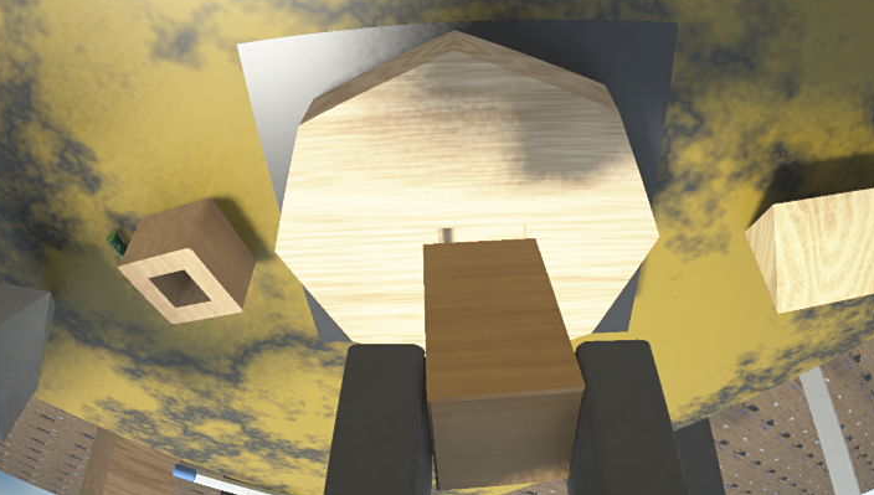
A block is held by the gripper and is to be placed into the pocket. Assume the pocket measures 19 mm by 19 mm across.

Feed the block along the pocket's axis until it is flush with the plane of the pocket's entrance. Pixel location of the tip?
[477, 177]
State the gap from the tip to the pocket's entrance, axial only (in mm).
34 mm
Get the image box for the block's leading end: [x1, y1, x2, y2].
[422, 236, 535, 330]
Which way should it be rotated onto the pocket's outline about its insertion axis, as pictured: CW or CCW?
CCW
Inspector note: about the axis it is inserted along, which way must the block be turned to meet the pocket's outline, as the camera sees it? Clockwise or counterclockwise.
counterclockwise
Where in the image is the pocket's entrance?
[484, 261]
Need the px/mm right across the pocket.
4.3
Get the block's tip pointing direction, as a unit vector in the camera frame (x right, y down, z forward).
[-0.09, -0.56, 0.82]
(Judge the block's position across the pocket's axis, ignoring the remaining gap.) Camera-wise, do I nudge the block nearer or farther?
farther
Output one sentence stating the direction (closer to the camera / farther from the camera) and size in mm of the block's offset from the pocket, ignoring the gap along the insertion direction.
The block is 23 mm closer to the camera.
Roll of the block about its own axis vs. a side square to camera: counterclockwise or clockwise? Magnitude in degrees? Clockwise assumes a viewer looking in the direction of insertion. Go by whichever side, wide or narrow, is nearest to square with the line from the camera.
clockwise, 7.2°
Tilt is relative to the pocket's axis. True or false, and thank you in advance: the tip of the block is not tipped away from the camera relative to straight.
False
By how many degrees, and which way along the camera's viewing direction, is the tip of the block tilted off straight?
7.3° away from the camera
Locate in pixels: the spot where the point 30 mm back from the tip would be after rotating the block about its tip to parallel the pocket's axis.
[483, 442]
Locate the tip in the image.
[479, 286]
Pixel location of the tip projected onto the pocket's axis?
[488, 373]
